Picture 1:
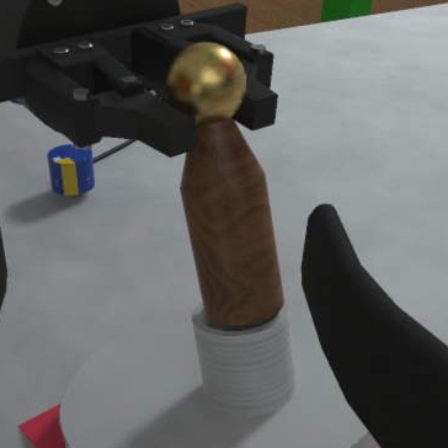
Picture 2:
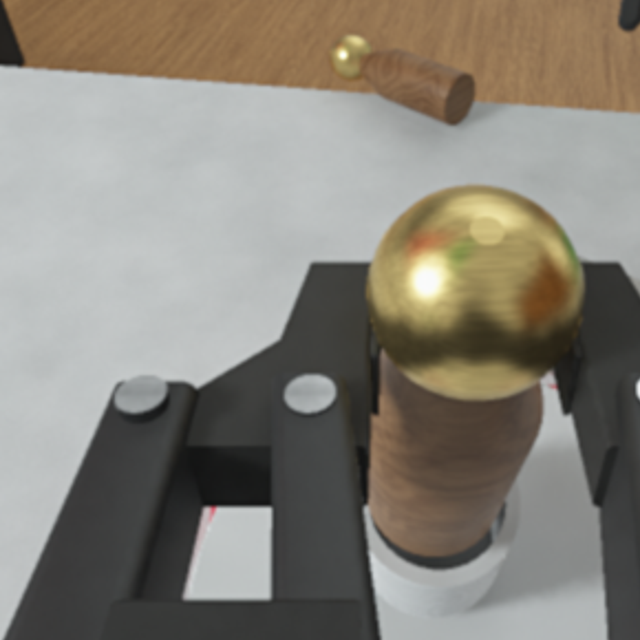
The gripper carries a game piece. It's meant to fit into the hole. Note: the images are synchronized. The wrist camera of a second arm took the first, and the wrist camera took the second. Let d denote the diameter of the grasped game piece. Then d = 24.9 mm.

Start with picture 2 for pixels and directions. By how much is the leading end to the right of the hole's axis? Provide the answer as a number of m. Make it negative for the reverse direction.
-0.0010
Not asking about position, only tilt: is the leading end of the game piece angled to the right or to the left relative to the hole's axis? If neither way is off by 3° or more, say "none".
none
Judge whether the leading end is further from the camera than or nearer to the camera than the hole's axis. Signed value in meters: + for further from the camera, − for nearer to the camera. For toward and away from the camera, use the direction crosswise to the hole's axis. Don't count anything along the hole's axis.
0.0016
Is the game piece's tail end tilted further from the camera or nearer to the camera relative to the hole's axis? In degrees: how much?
nearer, 2.1°
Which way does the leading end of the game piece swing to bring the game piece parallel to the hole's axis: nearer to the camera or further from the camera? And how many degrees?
nearer, 2.1°
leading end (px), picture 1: (244, 307)
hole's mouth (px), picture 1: (239, 310)
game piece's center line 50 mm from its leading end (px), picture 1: (216, 151)
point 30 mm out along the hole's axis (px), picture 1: (227, 222)
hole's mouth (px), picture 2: (437, 498)
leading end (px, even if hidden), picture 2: (433, 485)
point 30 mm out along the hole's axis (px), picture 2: (446, 434)
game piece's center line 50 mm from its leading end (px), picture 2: (457, 368)
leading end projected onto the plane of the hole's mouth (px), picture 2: (432, 488)
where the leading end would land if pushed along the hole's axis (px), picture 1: (245, 311)
